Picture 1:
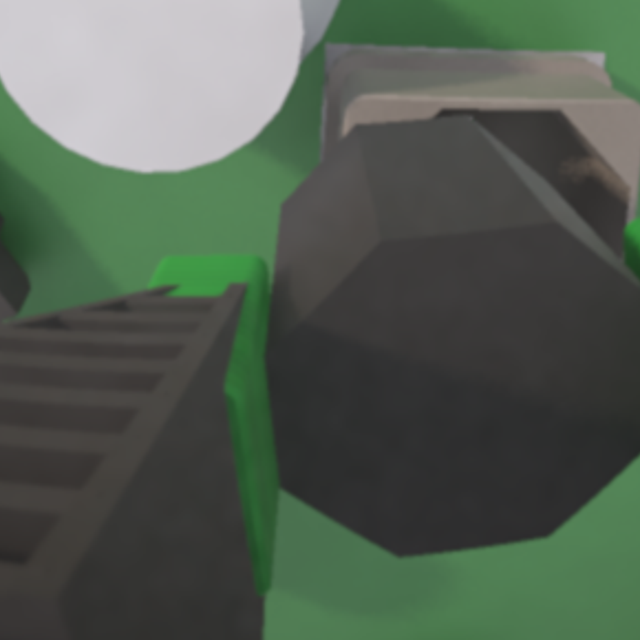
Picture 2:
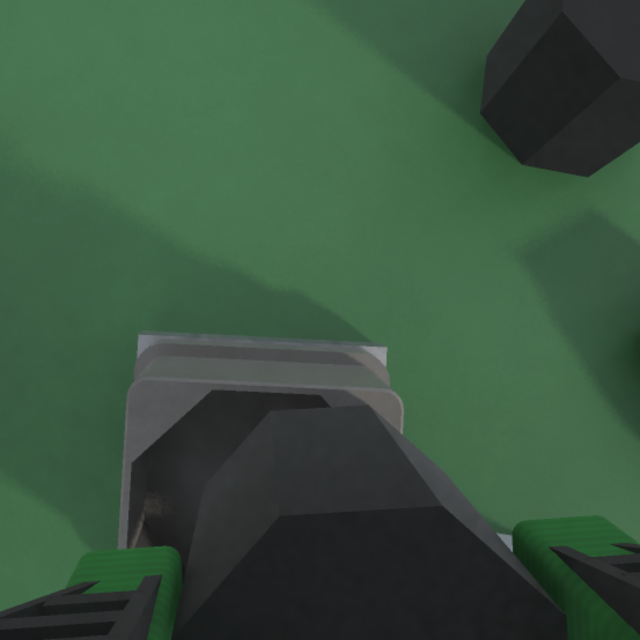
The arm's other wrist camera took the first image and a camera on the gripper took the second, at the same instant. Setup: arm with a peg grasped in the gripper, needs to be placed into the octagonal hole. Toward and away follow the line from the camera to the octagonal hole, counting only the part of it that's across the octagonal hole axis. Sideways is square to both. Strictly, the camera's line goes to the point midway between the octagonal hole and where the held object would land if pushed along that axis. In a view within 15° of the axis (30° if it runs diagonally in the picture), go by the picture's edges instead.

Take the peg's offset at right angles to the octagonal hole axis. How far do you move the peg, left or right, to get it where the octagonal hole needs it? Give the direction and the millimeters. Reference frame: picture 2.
8.8 mm left

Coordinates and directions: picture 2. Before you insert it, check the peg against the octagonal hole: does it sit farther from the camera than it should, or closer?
Farther

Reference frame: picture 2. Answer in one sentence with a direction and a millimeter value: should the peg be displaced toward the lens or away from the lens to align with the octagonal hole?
It should be displaced 2.1 mm toward the lens.

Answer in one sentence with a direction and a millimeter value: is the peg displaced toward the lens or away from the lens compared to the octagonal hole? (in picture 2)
It is displaced 2.1 mm away from the lens.
